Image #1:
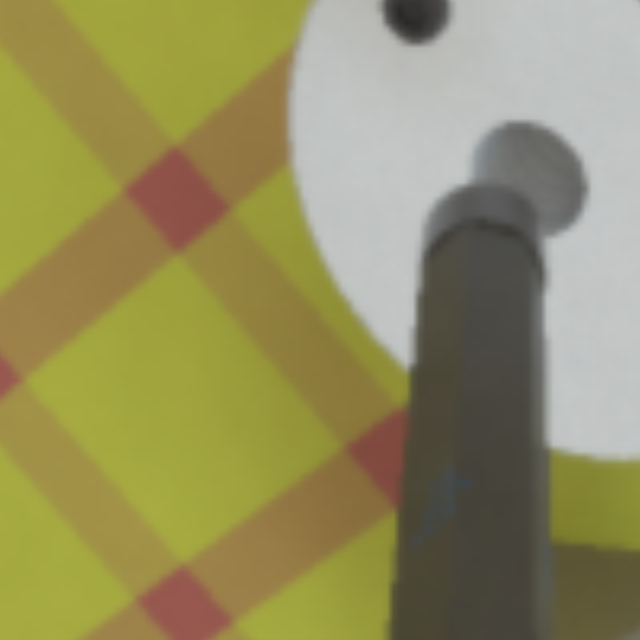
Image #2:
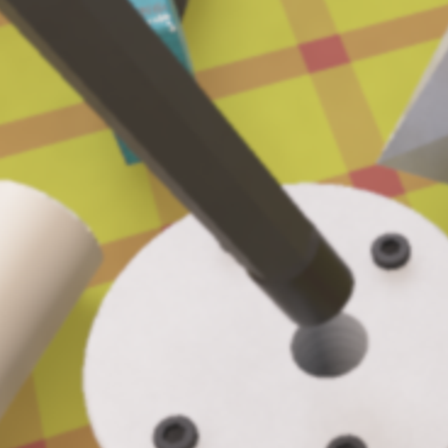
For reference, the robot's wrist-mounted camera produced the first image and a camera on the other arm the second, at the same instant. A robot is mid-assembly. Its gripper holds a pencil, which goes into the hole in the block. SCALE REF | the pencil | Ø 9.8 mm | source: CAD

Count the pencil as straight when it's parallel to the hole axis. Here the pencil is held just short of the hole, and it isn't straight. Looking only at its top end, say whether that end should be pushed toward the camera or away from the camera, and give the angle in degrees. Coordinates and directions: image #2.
Toward the camera, 8°
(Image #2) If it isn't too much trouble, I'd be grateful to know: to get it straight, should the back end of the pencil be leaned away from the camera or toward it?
Toward
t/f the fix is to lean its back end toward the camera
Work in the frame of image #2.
true
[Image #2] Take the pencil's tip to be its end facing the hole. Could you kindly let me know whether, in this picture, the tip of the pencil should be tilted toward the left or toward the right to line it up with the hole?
The tip should be tilted toward the left.
